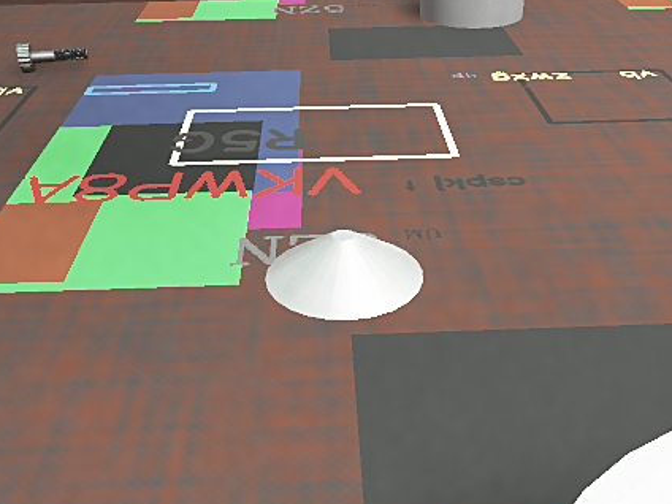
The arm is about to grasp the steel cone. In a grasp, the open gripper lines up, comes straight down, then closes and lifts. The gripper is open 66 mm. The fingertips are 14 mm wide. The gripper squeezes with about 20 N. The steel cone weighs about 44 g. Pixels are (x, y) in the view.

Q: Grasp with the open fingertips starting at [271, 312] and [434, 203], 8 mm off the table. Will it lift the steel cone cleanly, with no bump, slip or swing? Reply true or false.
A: false
